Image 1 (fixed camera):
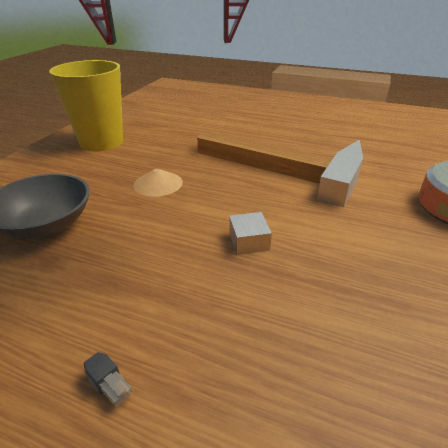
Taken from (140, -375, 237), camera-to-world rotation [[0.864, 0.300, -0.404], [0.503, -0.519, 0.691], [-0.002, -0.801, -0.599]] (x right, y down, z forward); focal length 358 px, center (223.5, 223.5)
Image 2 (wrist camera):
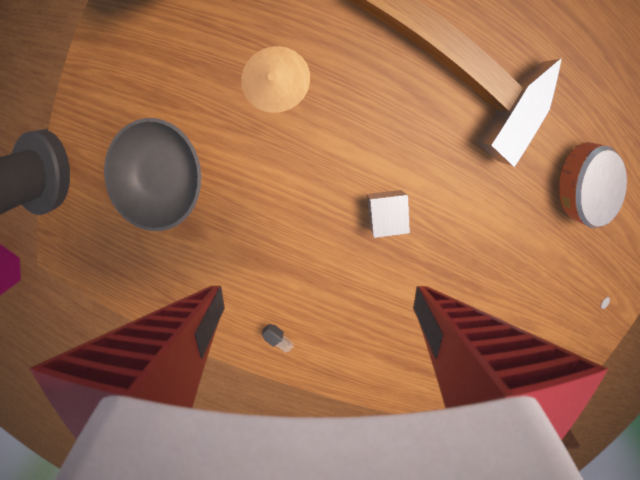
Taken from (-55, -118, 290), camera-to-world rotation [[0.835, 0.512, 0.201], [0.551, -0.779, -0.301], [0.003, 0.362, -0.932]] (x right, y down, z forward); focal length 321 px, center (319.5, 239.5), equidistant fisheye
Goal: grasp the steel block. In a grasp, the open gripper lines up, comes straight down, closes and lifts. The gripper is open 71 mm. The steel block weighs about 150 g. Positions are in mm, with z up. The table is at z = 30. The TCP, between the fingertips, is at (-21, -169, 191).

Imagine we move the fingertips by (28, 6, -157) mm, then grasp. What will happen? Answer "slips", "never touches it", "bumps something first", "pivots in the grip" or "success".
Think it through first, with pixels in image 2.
Open fingertips: (308, 209) and (392, 209)
Their height above the table: 5 mm
Way in: a finger hits the steel block at (396, 220).
Answer: bumps something first

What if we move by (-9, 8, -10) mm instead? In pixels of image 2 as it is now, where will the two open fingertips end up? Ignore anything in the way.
(218, 255) and (403, 256)

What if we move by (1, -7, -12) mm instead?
(226, 294) and (398, 294)

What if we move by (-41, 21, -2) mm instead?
(153, 191) and (359, 187)

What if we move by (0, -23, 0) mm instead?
(200, 336) and (376, 340)

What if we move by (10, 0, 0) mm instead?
(246, 310) and (432, 308)

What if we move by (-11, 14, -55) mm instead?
(245, 209) and (386, 209)

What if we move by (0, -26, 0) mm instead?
(198, 340) and (371, 344)

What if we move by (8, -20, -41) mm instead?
(241, 290) and (380, 291)
